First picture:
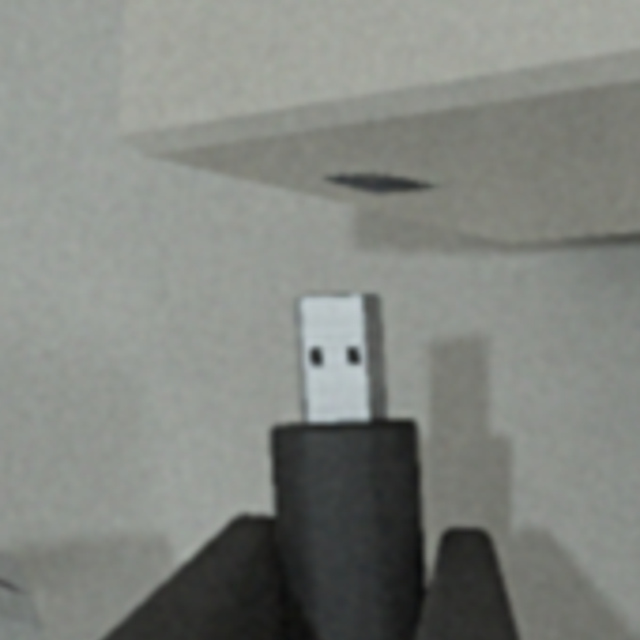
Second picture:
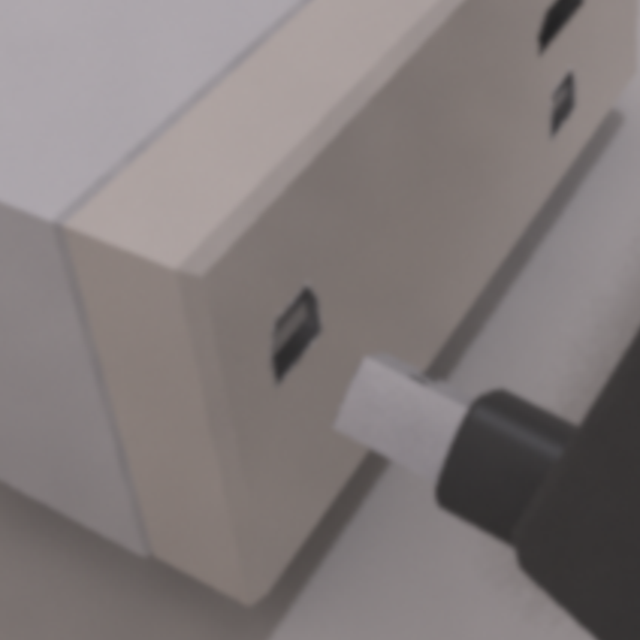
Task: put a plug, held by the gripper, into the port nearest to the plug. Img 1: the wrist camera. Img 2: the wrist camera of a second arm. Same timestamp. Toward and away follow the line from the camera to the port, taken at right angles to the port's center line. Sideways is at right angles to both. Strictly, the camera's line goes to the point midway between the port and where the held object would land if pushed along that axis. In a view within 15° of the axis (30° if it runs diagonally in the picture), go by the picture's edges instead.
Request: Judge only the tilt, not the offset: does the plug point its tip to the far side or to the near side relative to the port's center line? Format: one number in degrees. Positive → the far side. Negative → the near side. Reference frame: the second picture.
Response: -7

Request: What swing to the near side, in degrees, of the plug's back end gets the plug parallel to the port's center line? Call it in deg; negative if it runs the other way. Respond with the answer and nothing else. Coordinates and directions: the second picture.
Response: 7

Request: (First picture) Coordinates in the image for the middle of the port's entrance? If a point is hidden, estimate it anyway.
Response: (377, 182)

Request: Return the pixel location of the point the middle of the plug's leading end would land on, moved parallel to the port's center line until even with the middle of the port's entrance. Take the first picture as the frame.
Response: (342, 184)

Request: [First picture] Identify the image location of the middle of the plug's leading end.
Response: (335, 295)

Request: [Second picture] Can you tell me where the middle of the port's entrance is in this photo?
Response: (295, 331)

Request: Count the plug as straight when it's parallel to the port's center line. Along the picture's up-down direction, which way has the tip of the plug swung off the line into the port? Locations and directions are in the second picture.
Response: Upward

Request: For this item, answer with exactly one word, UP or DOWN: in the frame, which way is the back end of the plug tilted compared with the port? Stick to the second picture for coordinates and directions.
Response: DOWN

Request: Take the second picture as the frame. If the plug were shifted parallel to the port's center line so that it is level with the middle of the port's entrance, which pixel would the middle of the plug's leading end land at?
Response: (272, 351)

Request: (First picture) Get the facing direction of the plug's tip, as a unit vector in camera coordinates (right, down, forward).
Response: [-0.04, -0.99, -0.14]

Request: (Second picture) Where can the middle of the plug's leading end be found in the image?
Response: (359, 387)

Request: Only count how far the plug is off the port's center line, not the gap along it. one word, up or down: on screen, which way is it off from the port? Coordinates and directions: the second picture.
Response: down

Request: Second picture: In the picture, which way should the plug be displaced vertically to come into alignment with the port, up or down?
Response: Up

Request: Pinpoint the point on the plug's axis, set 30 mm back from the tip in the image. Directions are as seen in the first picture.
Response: (355, 606)

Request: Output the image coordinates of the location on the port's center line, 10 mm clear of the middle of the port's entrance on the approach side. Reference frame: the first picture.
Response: (371, 289)

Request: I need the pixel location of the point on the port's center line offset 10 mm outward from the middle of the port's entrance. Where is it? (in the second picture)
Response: (376, 363)

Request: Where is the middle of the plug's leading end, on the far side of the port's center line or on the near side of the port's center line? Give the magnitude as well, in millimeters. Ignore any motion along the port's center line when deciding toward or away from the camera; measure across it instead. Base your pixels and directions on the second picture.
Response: Near side, 3.1 mm

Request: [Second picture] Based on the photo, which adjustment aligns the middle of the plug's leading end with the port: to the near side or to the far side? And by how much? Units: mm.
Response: Far side, 3.1 mm

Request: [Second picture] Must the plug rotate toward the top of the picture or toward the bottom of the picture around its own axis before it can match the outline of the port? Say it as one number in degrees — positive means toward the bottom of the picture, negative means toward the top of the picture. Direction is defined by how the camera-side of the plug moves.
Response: 42
